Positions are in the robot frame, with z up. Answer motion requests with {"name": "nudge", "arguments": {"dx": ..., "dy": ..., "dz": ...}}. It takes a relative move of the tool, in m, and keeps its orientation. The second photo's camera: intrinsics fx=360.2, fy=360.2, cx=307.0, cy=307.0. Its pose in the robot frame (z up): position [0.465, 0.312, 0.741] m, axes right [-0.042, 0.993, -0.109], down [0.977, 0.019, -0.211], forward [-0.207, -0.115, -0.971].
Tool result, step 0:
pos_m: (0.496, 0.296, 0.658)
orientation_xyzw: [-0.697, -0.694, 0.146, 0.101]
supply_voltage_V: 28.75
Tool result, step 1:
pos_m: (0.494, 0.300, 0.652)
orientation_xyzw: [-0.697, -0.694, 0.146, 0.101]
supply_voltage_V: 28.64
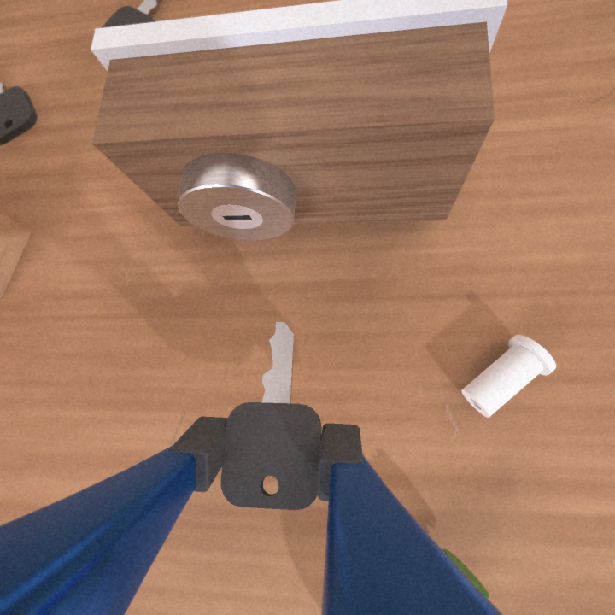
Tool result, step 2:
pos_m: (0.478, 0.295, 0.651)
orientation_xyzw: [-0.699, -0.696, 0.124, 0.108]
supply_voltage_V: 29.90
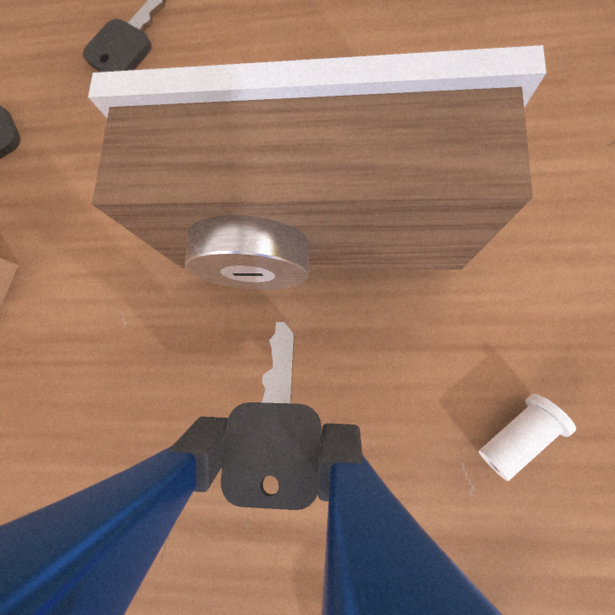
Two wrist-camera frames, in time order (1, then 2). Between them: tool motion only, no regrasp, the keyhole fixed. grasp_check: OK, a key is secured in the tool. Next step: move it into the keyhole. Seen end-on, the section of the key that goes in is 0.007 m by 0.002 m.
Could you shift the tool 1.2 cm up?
{"name": "nudge", "arguments": {"dx": 0.000, "dy": 0.000, "dz": 0.012}}
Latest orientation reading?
[-0.699, -0.696, 0.124, 0.108]
